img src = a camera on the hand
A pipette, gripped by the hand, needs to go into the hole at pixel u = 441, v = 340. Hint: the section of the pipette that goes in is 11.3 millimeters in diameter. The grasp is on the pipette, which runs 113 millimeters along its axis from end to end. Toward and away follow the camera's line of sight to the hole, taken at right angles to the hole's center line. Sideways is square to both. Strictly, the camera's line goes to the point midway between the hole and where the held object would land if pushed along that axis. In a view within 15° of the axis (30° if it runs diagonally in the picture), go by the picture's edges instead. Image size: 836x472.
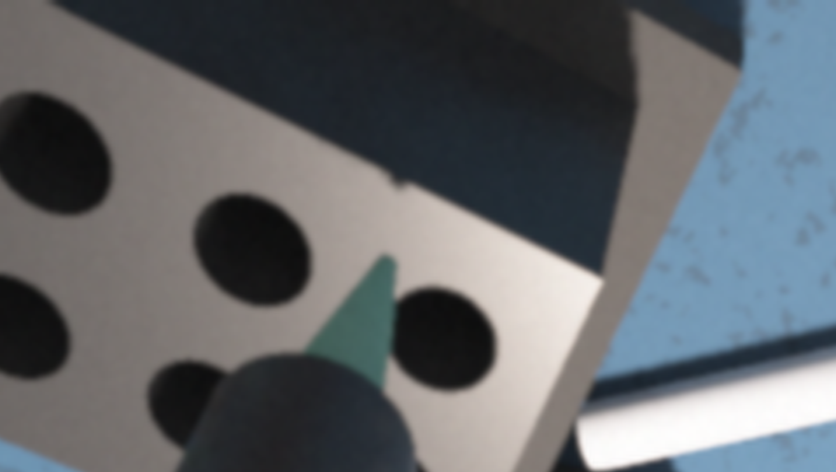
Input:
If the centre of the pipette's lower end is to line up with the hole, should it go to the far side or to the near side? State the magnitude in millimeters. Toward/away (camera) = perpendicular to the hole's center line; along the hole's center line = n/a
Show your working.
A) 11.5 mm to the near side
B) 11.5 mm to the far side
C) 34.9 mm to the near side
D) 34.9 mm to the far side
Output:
Tip at (387, 264), hole at (441, 340)
Gap along the axis ≈ 11.7 mm
Pushed straight in, it lands at (407, 220)
Its miss has a component of 92.6 px to the near side
Scale that way ≈ 8.02 px/mm
Offset = 92.6 / 8.02 = 11.5 mm
So: B

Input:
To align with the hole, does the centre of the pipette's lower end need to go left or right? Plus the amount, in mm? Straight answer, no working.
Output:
right, 8.3 mm

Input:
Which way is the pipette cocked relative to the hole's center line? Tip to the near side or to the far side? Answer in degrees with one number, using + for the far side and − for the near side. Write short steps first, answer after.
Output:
Tip at (387, 264)
30 mm back along its center line: (326, 413)
If it were straight, that would be at (325, 398)
The difference has a component of 13.4 px to the far side
At about 9.3 px/mm, that's 13.4 / 9.3 = 1.4 mm
Its back end leans asin(1.4 / 30) = 3° that way, so its tip points to the near side
So: -3
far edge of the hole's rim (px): (421, 386)
